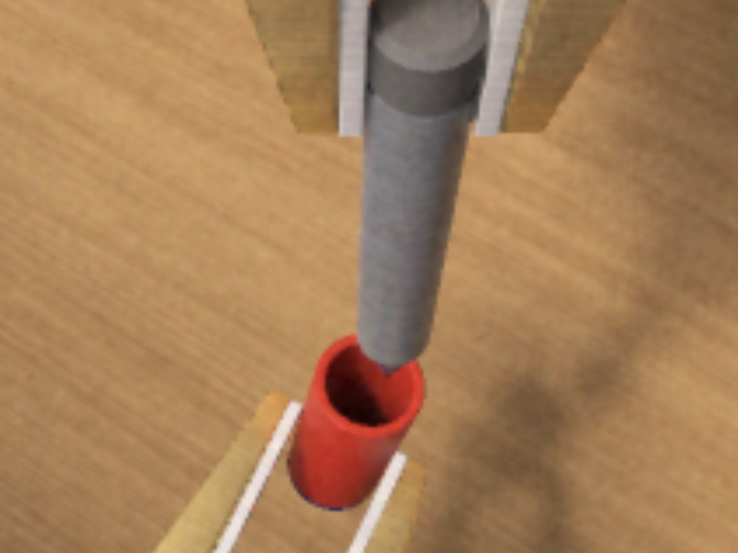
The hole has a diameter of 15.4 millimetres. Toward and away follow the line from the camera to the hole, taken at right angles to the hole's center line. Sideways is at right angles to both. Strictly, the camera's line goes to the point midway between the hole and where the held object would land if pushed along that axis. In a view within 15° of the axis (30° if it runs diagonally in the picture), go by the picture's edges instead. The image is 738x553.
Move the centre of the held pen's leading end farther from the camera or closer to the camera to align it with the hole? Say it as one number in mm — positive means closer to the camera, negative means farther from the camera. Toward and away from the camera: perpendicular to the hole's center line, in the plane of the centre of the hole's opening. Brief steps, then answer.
Leading end at (388, 373), hole at (370, 383)
Gap along the axis ≈ 18.6 mm
Pushed straight in, it lands at (368, 416)
Its miss has a component of 31.1 px closer to the camera
Scale that way ≈ 5.42 px/mm
Offset = 31.1 / 5.42 = 5.7 mm
Answer: -5.7

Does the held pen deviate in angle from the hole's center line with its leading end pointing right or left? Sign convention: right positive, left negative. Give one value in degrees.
6

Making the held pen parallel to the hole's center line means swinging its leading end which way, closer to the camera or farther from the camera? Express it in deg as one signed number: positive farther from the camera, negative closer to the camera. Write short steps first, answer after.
Leading end at (388, 373)
50 mm back along its center line: (405, 222)
If it were straight, that would be at (465, 208)
The difference has a component of 34.3 px closer to the camera
At about 7.38 px/mm, that's 34.3 / 7.38 = 4.6 mm
Its rear end leans asin(4.6 / 50) = 5° that way, so its leading end points farther from the camera
Answer: -5

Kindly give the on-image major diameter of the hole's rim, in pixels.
90 px

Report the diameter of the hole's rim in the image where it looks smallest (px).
82 px

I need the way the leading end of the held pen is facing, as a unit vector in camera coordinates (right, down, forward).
[0.01, 0.35, 0.94]
